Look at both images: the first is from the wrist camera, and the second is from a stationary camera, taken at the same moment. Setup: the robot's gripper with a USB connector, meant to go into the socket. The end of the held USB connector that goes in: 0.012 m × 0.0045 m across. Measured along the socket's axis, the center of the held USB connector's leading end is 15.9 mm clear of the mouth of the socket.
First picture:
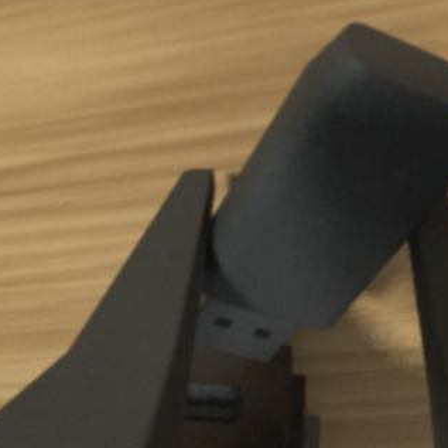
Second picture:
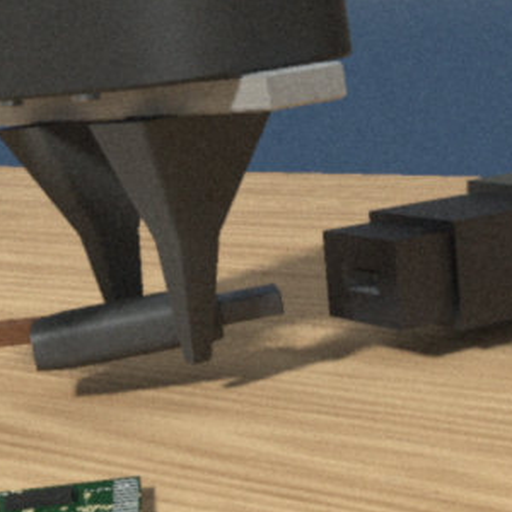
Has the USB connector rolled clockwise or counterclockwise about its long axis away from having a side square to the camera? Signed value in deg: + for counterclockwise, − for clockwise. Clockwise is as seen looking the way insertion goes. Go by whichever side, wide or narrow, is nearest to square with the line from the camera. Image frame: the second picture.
-9
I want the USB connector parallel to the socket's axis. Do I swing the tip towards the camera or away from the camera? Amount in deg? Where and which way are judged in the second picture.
Away, 27°
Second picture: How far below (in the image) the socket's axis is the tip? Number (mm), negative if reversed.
0.3
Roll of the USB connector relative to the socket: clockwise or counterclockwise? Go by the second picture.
Counterclockwise
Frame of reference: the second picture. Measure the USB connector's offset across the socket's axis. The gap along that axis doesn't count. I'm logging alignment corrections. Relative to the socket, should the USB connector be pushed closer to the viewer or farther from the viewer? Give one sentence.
It should be pushed closer to the viewer.
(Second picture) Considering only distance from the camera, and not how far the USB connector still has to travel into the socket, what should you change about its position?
Move it closer to the camera
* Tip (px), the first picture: (226, 335)
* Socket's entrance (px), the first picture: (199, 402)
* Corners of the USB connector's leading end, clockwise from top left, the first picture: (185, 307), (268, 331), (267, 364), (180, 340)
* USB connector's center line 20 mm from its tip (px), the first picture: (294, 242)
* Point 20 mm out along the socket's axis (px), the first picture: (183, 327)
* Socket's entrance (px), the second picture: (360, 279)
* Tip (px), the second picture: (279, 297)
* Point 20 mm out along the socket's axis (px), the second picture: (274, 297)
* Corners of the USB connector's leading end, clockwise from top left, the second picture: (275, 282), (280, 290), (284, 313), (279, 304)
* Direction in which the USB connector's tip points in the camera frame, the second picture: [0.97, -0.18, 0.12]
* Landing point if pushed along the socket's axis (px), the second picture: (347, 284)
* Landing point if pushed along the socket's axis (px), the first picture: (234, 394)
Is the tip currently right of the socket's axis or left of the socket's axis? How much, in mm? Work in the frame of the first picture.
Right, 5.0 mm
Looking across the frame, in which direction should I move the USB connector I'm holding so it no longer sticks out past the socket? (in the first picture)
To the left.
